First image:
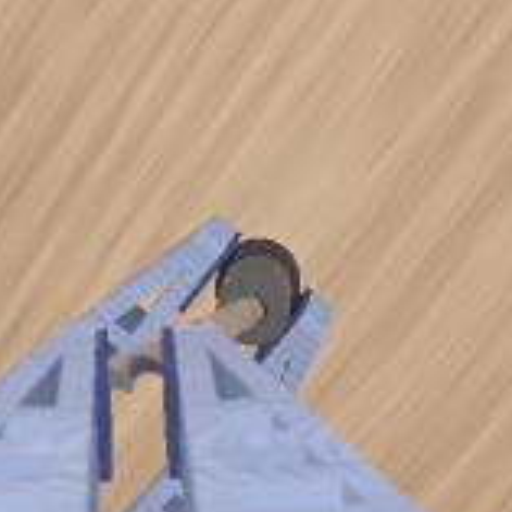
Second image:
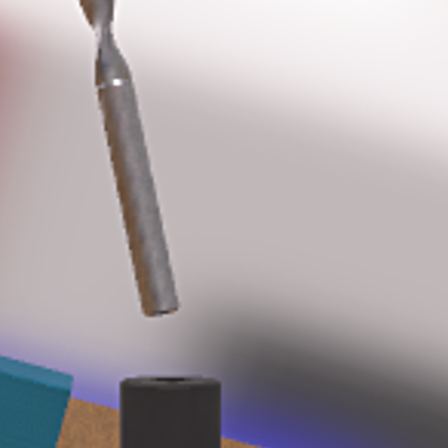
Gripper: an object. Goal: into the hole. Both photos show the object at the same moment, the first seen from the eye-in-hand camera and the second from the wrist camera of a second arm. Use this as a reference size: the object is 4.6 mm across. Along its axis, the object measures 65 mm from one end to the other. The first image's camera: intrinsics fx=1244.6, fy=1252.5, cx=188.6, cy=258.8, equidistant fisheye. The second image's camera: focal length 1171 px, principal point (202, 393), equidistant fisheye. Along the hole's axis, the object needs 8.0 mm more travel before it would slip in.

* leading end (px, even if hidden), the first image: (250, 311)
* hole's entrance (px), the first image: (252, 311)
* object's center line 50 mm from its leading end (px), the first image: (154, 358)
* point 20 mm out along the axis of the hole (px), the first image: (246, 341)
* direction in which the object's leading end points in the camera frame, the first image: [0.28, -0.08, 0.96]
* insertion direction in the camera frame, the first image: [0.10, -0.18, 0.98]
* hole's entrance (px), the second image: (171, 379)
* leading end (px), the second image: (162, 313)
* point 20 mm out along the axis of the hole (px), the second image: (172, 216)
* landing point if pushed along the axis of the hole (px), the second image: (161, 378)
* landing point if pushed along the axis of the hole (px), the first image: (252, 300)
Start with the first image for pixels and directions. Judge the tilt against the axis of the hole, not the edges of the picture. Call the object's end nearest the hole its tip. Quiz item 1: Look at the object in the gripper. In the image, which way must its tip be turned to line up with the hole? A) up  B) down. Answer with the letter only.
A
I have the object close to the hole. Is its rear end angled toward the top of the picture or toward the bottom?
Top
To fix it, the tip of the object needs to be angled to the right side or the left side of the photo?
It needs to be angled to the left side.
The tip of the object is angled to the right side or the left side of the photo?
It is angled to the right side.
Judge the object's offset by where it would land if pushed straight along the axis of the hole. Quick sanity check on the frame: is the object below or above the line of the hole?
Above
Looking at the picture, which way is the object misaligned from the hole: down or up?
Up
